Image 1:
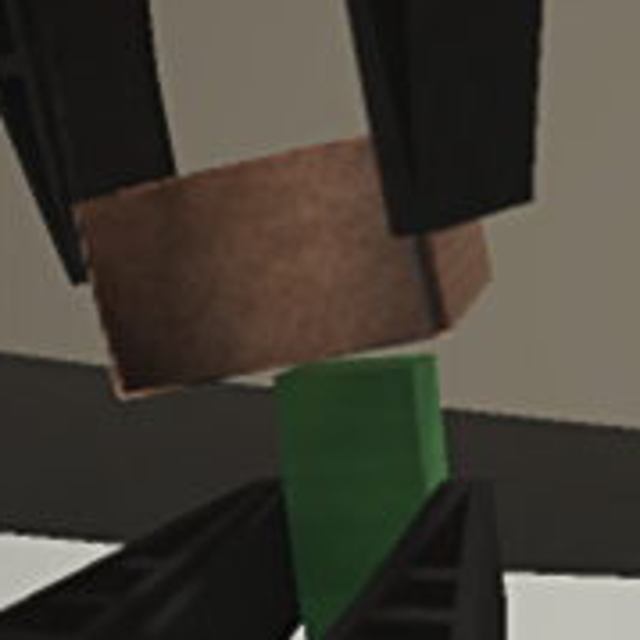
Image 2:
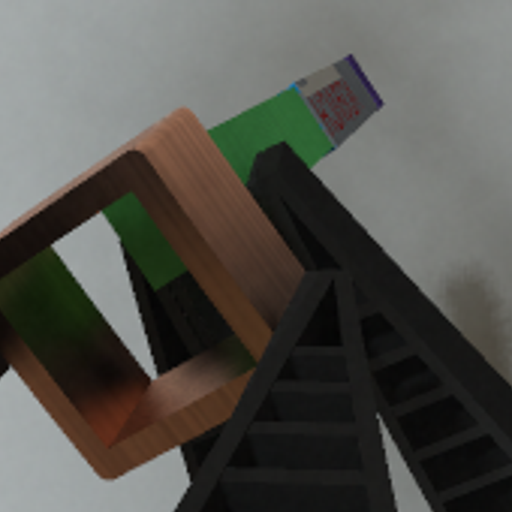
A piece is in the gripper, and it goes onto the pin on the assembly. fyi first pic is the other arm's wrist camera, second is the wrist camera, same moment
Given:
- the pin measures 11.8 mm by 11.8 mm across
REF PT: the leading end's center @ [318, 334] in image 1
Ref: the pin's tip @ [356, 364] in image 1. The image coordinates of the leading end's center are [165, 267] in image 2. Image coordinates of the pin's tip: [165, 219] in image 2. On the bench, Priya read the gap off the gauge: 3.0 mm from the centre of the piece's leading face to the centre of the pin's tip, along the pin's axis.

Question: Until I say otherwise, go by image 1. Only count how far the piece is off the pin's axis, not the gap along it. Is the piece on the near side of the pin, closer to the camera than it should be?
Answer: Yes
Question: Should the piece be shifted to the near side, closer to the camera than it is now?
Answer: No
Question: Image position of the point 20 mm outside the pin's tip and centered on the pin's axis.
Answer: [339, 126]
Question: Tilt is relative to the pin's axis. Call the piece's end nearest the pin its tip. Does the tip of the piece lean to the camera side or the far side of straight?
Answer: It leans to the far side, by 4.6°.
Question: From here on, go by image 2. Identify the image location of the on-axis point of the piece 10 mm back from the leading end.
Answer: [134, 306]
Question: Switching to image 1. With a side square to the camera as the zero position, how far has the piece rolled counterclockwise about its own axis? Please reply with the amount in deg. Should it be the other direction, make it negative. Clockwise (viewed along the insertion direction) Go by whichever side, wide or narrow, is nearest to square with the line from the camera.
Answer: -16.2
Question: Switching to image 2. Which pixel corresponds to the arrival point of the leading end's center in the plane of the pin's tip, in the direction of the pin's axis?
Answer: [173, 261]
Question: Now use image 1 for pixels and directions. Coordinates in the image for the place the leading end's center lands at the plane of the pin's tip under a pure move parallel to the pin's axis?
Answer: [322, 371]
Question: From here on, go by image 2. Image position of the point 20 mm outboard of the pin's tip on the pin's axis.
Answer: [103, 263]
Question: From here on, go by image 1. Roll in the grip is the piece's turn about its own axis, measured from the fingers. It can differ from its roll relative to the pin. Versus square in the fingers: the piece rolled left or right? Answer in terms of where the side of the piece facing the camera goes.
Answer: right
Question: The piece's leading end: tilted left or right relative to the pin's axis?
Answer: right
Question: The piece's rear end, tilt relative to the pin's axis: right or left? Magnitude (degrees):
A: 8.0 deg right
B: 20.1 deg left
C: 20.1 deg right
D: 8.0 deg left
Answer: D
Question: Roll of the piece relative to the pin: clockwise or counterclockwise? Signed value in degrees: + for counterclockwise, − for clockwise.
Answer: -0.9
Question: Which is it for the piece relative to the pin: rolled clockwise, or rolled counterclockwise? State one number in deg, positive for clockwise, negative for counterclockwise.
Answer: 0.9
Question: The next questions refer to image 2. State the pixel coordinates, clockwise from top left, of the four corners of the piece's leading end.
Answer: [7, 225], [187, 101], [335, 310], [149, 414]
